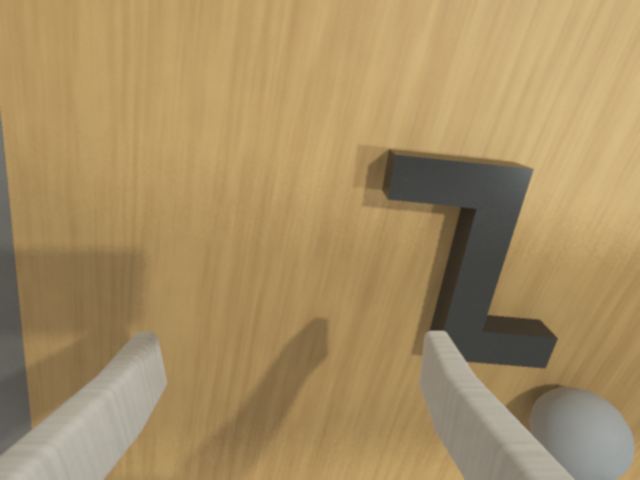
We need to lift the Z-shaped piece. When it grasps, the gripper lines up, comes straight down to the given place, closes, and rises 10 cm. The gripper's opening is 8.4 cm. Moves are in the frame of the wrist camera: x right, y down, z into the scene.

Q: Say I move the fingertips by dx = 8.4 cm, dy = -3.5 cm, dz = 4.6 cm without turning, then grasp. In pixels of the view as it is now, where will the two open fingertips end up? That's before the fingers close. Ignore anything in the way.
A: (393, 248) and (580, 248)

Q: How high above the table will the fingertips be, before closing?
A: 0.7 cm

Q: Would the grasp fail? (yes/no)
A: no

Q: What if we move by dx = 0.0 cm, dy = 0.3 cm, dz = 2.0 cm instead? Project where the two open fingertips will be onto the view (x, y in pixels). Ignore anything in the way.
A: (184, 349) and (407, 349)

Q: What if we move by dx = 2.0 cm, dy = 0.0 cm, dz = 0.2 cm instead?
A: (224, 359) and (480, 358)
